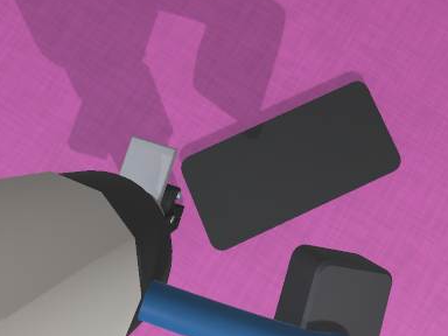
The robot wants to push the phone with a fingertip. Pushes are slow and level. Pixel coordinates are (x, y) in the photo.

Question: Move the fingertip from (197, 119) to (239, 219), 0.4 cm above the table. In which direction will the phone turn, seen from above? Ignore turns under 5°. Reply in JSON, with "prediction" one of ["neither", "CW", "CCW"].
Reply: {"prediction": "CCW"}
